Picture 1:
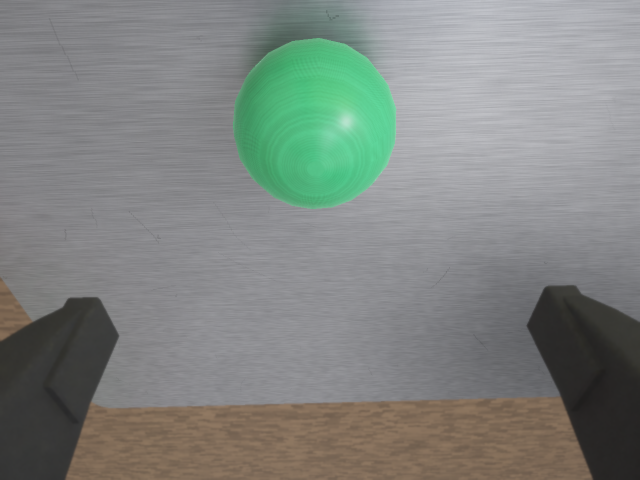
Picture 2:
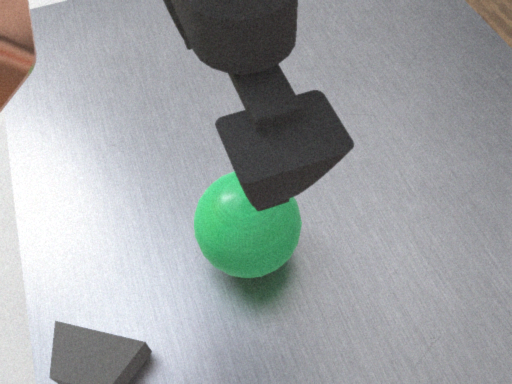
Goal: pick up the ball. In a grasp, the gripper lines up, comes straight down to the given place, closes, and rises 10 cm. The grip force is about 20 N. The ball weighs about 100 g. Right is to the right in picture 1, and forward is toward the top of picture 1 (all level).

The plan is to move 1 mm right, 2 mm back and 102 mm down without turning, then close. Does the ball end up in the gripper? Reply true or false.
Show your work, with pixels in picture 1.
Open fingertips: (202, 130) and (435, 125)
Their height above the table: 36 mm
Way in: clear.
The fingers overlap it by 32 mm from their tips.
Width at the pads: 68 mm
Once gripped, the pads press on it about 10° from head-on.
Weight: about 100 g
Center of mass: (315, 127), 1 mm horizontally from the middle of where it's gripped
The pads can hold that.
Answer: true

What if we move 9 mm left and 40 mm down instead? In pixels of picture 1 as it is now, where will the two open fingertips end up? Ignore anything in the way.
(131, 214) and (452, 206)
